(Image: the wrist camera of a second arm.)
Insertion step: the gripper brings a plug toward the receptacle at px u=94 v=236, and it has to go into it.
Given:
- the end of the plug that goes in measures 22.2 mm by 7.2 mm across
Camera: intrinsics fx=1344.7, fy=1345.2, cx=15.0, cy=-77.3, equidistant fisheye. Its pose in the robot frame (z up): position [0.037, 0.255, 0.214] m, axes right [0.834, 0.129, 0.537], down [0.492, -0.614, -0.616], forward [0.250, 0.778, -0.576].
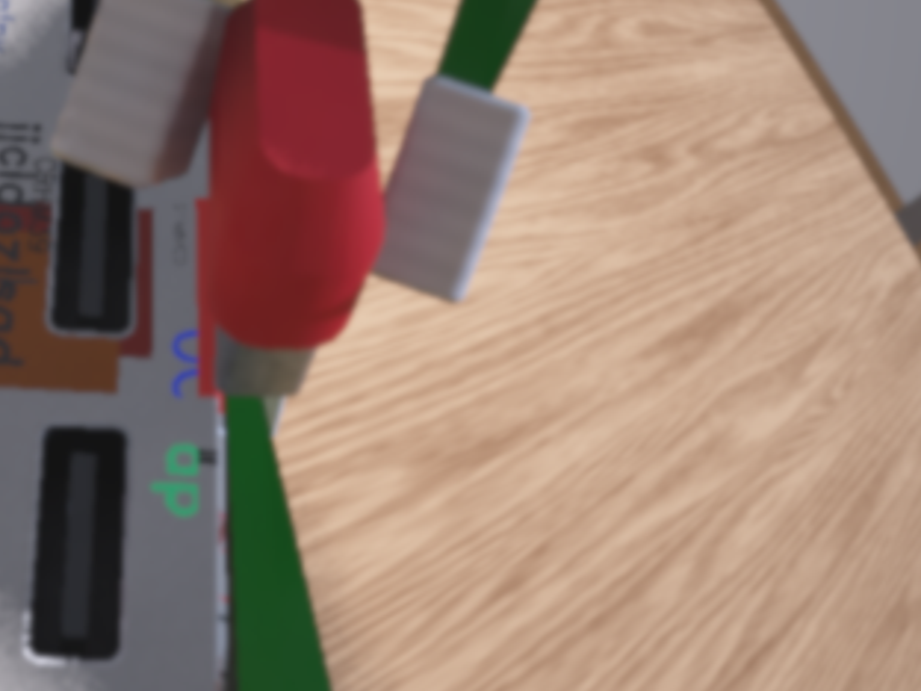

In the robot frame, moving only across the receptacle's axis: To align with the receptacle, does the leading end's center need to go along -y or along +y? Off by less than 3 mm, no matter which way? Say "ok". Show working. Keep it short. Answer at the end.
Move right ≈ -15.5 mm, along [0.84, -0.07, 0.53]
Move to the far side ≈ 13.1 mm, along [0.03, 1.00, 0.08]
y: -15.5 × -0.07 + 13.1 × 1.0 = 14.2 mm
Answer: +y

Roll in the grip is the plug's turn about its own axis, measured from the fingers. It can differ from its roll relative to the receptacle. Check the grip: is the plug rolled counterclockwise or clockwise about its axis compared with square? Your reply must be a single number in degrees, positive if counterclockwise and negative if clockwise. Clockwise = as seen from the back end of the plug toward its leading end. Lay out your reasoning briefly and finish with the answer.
Across its leading end, its midline runs from [215, 279] to [298, 283]
Square in the fingers, that would run from [218, 266] to [296, 296]
So it's rolled about 21° counterclockwise
Answer: 21

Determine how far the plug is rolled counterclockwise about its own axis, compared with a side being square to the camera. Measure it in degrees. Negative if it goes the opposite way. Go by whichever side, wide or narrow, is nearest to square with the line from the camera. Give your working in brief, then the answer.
Across its leading end, its midline runs from [215, 279] to [298, 283]
Square to the camera, that would run from [216, 270] to [297, 292]
So it's rolled about 14° counterclockwise
Answer: 14

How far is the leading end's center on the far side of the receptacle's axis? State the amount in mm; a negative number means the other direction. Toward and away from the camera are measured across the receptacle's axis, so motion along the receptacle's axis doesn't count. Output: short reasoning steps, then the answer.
Leading end at [257, 281], receptacle at [94, 236]
Gap along the axis ≈ 15.3 mm
Pushed straight in, it lands at [234, 369]
Its miss has a component of 111.7 px to the near side
Scale that way ≈ 8.54 px/mm
Offset = 111.7 / 8.54 = 13.1 mm
Answer: -13.1

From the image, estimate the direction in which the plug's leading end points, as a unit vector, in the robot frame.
[0.53, 0.11, -0.84]

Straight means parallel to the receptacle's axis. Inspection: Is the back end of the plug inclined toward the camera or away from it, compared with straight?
The back end is inclined 3° toward the camera.

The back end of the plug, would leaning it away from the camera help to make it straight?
Yes

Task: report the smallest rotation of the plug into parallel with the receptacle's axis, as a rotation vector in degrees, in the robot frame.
[-3, -1, -2]

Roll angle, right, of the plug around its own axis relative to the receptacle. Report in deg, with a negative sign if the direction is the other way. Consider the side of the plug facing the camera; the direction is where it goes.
-1

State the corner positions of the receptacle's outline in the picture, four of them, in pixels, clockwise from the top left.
[61, 148], [134, 151], [130, 334], [49, 330]

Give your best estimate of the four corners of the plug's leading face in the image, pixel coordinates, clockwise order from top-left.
[215, 173], [294, 178], [301, 399], [213, 395]

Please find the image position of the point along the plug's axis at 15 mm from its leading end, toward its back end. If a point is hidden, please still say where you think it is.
[284, 182]

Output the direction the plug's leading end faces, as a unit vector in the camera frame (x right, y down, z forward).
[0.00, 0.71, 0.70]

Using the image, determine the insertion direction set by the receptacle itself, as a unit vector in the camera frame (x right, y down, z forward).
[0.00, 0.75, 0.66]

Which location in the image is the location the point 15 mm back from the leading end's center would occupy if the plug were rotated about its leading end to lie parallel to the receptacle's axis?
[283, 174]

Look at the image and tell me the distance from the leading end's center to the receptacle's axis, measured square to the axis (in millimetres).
20.3
